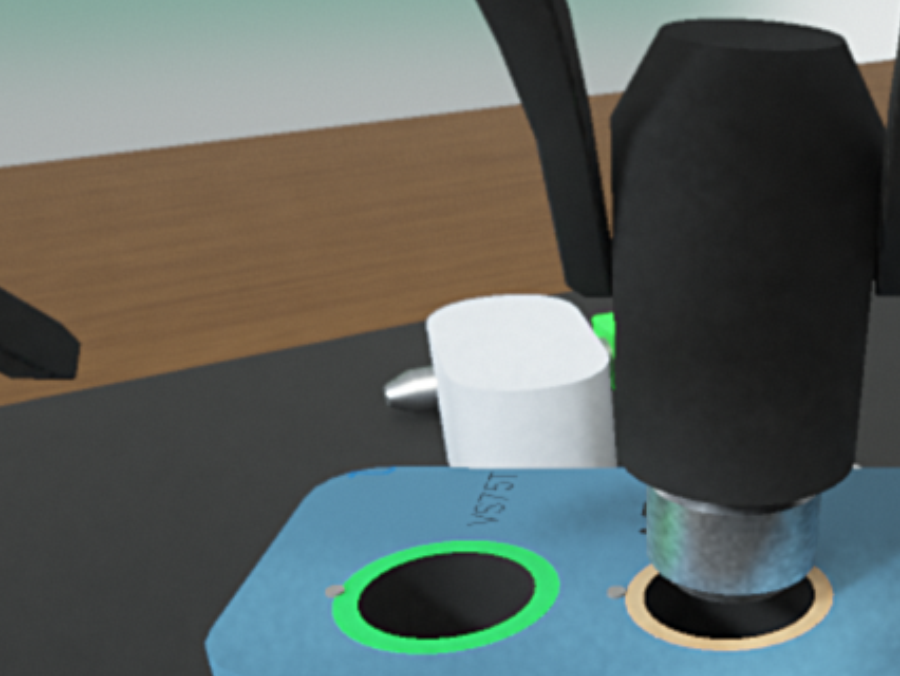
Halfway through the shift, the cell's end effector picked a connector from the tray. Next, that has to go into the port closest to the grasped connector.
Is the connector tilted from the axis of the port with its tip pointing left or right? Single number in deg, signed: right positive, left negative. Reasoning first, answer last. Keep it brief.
Tip at x=730, y=572
50 mm back along its center line: x=752, y=51
If it were straight, that would be at x=716, y=48
The difference has a component of 35.3 px right
At about 12.04 px/mm, that's 35.3 / 12.04 = 2.9 mm
Its back end leans asin(2.9 / 50) = 3° that way, so its tip points left
Answer: -3
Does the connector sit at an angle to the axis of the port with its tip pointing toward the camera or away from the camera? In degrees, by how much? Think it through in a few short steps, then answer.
Tip at x=730, y=572
50 mm back along its center line: x=752, y=51
If it were straight, that would be at x=716, y=48
The difference has a component of 1.8 px toward the camera
At about 1.87 px/mm, that's 1.8 / 1.87 = 1.0 mm
Its back end leans asin(1.0 / 50) = 1° that way, so its tip points away from the camera
Answer: 1 degree away
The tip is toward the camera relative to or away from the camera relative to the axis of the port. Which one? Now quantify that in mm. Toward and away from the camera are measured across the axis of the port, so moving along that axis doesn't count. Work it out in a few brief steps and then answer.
Tip at x=730, y=572, port at x=729, y=594
Gap along the axis ≈ 2.6 mm
Pushed straight in, it lands at x=731, y=593
Its miss has a component of 1.0 px away from the camera
Scale that way ≈ 4.79 px/mm
Offset = 1.0 / 4.79 = 0.2 mm
Answer: 0.2 mm away
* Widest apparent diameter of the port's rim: 172 px
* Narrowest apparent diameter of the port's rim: 87 px
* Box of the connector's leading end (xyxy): [672, 543, 789, 603]
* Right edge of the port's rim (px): x=815, y=592
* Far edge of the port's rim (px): x=728, y=552
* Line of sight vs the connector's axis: 59 degrees
